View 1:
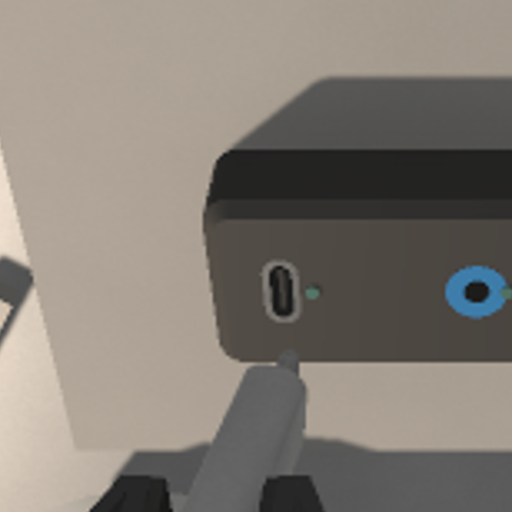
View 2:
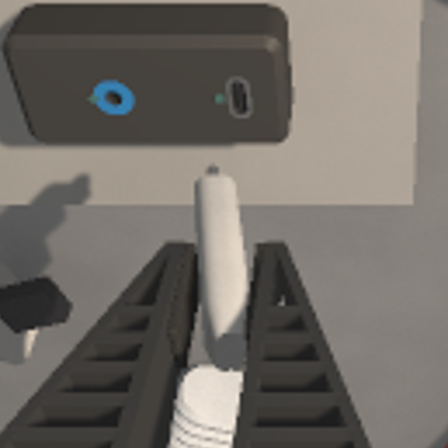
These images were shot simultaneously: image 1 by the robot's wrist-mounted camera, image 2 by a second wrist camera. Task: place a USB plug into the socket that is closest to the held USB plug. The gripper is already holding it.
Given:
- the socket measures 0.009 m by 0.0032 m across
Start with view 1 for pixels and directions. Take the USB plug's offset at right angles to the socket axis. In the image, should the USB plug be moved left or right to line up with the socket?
Left
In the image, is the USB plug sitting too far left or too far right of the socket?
Right
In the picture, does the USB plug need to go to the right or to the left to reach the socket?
It needs to go to the left.
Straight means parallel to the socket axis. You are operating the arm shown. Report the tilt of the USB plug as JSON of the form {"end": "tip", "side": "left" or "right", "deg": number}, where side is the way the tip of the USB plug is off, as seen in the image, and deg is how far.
{"end": "tip", "side": "right", "deg": 11}
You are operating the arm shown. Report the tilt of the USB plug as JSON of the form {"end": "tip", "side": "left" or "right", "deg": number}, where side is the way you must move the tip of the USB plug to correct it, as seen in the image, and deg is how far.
{"end": "tip", "side": "left", "deg": 11}
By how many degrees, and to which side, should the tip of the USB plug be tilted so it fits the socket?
11° to the left
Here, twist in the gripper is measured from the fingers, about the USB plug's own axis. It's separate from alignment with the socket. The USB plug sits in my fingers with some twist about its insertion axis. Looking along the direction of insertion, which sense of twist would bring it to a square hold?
Counterclockwise
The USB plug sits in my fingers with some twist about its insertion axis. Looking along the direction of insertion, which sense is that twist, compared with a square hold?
Clockwise
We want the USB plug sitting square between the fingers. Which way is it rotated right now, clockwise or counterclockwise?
Right now it's rotated clockwise, by 7°.
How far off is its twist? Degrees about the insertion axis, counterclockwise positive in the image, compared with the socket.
-7
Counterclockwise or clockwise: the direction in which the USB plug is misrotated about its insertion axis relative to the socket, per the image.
clockwise
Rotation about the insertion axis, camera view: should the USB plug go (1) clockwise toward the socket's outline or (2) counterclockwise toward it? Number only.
2
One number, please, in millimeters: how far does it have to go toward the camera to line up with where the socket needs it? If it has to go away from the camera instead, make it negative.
-5 mm
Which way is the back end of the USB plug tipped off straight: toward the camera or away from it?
The back end is tipped away from the camera.
